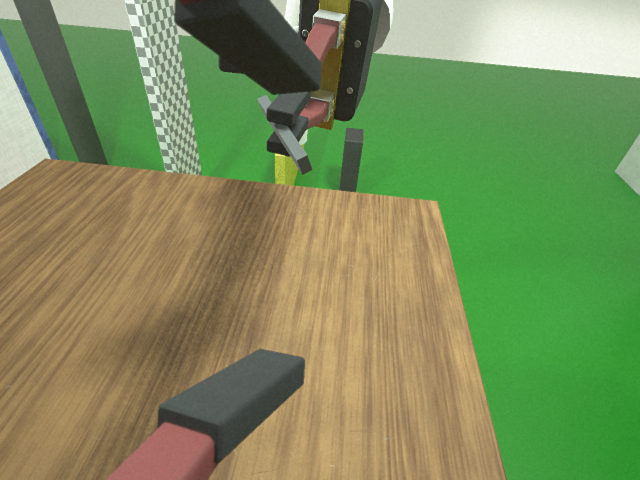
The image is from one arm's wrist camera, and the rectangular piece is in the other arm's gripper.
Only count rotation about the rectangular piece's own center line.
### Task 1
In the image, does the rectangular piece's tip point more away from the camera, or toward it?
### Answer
Toward
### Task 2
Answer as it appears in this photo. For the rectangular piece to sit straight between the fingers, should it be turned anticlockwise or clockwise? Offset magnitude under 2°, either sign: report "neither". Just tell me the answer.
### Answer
Clockwise
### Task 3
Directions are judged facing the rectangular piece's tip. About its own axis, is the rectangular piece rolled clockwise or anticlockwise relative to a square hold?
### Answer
Anticlockwise
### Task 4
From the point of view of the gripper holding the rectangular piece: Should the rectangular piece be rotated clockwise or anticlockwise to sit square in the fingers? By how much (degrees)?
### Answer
Anticlockwise, 21°
